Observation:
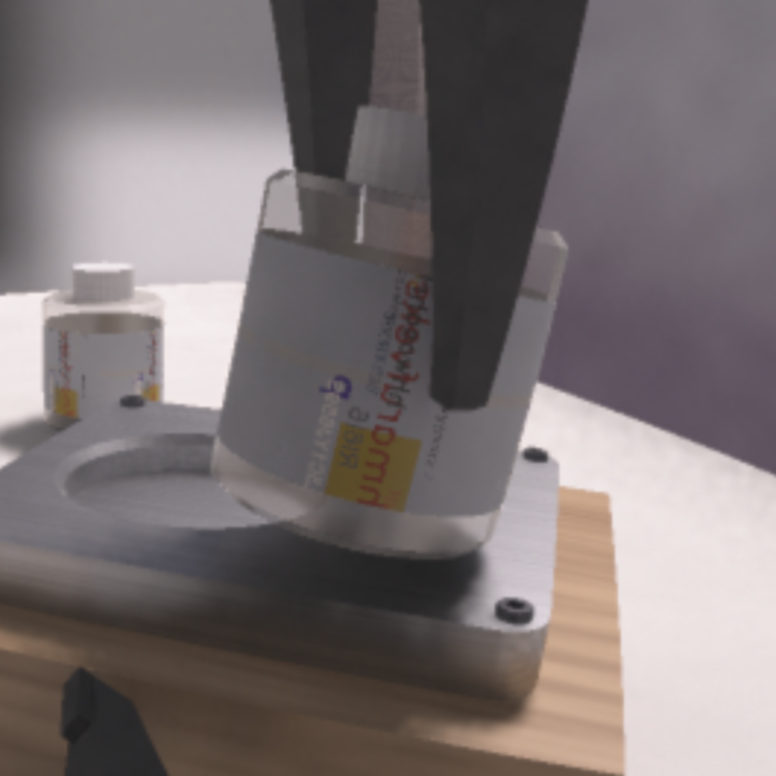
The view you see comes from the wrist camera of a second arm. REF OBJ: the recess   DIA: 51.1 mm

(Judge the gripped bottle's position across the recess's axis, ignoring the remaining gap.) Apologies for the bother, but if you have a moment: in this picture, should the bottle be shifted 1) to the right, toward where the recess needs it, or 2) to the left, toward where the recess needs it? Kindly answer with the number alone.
2
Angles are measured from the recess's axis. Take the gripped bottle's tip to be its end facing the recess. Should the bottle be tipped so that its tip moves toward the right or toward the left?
Its tip should move toward the right.
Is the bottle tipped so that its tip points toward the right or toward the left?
Its tip points toward the left.
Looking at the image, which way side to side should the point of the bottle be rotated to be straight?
Right
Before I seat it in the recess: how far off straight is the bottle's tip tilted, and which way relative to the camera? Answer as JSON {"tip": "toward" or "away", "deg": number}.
{"tip": "toward", "deg": 2}
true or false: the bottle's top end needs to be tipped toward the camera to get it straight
true
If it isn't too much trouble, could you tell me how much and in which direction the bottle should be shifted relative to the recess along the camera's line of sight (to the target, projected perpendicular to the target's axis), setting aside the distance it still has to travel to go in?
27 mm away from the camera
